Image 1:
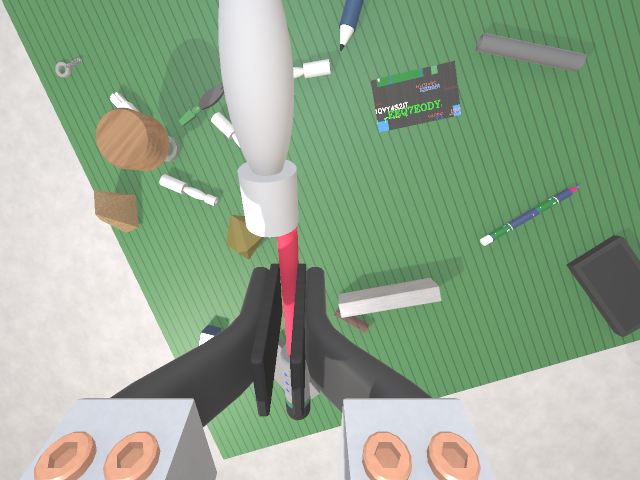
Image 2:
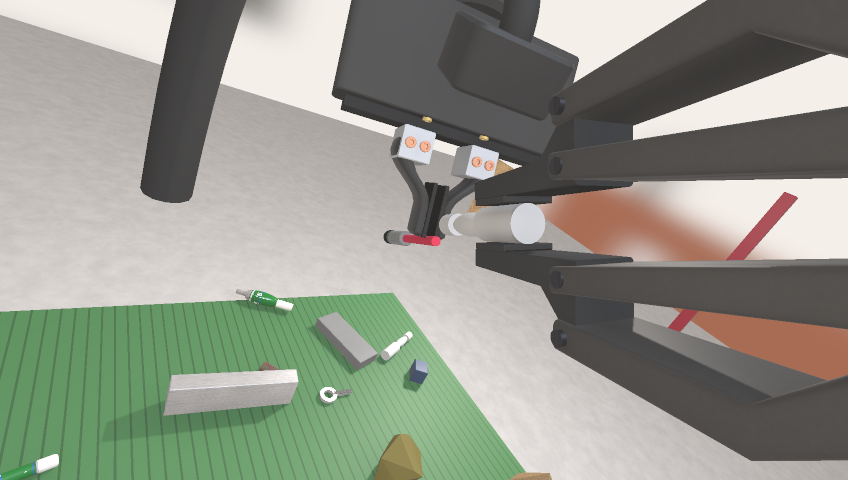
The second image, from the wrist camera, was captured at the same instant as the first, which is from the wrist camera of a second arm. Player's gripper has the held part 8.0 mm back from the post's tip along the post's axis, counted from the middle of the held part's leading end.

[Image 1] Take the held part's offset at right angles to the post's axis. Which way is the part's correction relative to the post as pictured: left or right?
Right

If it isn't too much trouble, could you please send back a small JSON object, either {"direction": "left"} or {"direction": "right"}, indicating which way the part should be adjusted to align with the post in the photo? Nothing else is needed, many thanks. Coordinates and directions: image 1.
{"direction": "right"}

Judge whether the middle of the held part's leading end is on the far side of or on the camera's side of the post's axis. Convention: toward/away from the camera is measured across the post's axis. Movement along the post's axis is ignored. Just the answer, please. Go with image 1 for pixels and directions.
camera's side

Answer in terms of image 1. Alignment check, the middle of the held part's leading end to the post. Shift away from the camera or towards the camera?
away

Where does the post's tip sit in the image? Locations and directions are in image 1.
[286, 228]

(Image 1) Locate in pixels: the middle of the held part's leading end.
[272, 222]

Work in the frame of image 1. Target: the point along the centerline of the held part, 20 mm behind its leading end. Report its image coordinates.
[262, 122]

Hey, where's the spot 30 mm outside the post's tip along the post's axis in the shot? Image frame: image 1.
[278, 96]

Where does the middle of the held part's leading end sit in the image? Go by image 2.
[448, 224]

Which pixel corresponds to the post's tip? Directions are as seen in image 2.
[436, 241]

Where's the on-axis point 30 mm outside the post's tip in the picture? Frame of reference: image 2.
[460, 243]

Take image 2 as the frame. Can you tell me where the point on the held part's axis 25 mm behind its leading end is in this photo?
[471, 224]

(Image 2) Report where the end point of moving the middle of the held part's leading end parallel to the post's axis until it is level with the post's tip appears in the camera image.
[442, 224]

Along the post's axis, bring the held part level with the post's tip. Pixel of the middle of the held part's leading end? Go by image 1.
[275, 252]
